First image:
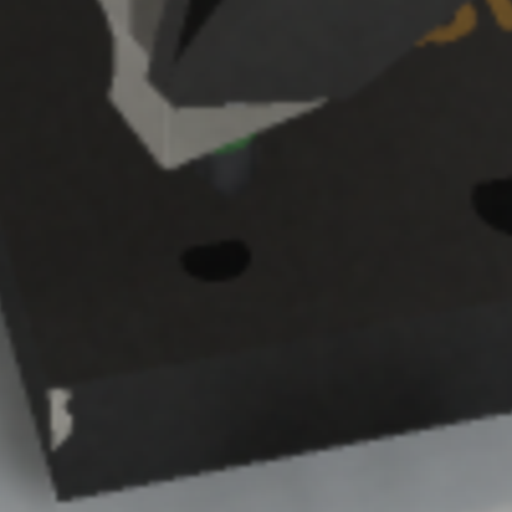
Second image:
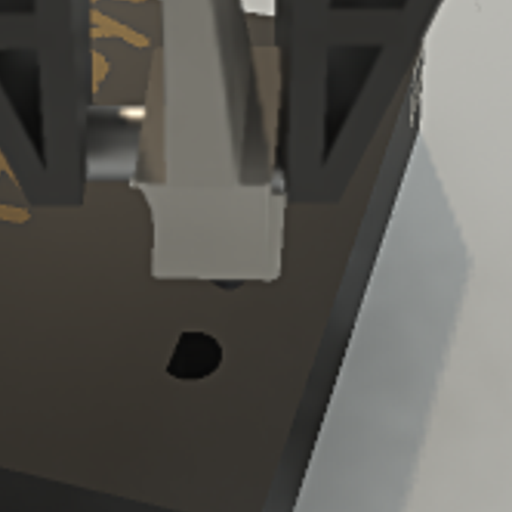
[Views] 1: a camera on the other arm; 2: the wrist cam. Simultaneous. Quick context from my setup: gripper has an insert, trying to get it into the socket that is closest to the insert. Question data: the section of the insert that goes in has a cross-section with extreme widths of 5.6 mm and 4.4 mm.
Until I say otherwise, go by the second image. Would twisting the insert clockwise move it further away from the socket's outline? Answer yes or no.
No
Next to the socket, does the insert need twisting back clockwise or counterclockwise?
clockwise
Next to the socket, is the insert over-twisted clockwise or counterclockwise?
counterclockwise
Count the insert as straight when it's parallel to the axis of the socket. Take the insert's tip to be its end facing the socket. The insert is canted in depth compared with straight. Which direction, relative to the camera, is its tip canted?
Away from the camera
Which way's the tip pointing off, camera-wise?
Away from the camera.
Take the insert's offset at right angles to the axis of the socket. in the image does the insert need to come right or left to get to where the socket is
left
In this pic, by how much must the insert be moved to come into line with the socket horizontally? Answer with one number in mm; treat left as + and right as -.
+4 mm
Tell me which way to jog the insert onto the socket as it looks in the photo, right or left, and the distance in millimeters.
Left, 4 millimeters
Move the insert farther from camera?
Yes
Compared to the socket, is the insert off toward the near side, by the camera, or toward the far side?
Toward the near side, 1 mm.
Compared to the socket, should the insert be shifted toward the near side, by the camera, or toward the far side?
Toward the far side, 1 mm.
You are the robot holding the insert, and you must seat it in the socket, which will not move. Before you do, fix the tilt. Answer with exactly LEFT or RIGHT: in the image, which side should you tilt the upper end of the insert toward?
RIGHT
